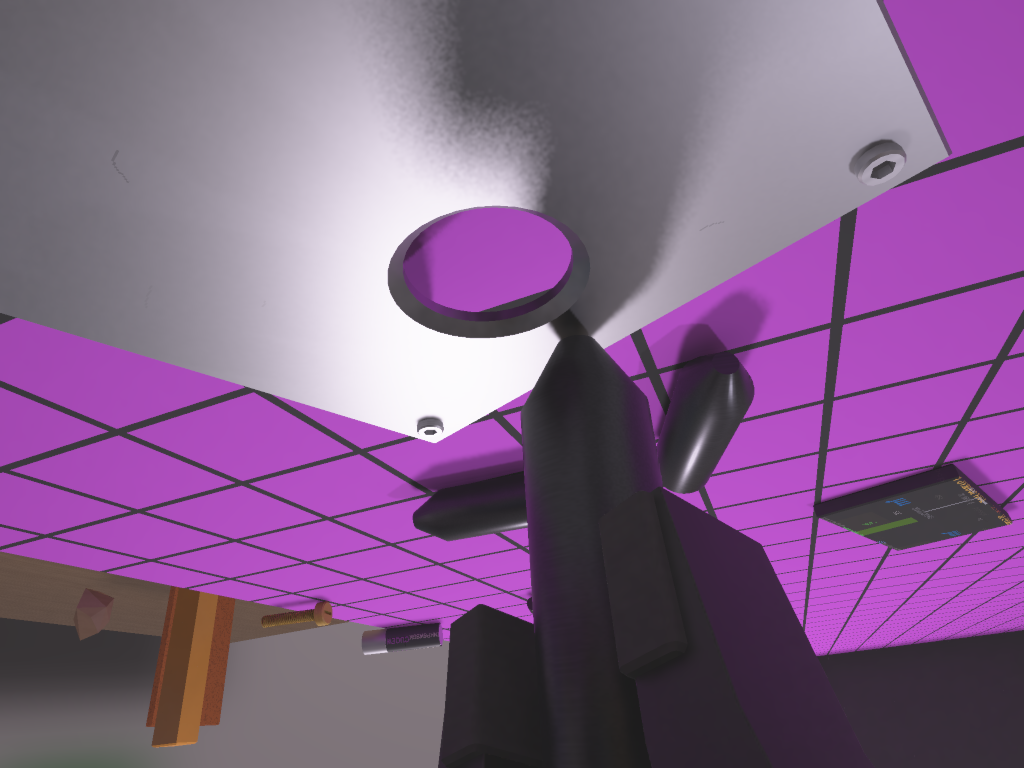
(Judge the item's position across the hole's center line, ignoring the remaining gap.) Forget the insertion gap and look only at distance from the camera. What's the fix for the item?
Move it toward the camera.
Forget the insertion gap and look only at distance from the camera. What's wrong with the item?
Too far from the camera.
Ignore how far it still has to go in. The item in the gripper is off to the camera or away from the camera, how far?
Away from the camera, 14.2 mm.
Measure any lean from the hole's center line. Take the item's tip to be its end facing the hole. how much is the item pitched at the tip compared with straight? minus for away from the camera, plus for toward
+2°
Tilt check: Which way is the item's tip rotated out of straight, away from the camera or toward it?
The tip is rotated 2° toward the camera.
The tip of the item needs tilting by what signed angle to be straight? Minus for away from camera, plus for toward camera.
-2°
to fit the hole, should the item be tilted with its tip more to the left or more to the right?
left
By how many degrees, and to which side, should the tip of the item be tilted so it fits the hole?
2° to the left
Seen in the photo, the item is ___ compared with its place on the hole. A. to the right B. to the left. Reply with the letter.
A
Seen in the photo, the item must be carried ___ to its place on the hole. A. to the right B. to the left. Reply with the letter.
B
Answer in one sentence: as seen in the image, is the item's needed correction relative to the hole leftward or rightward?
Its needed correction is leftward.
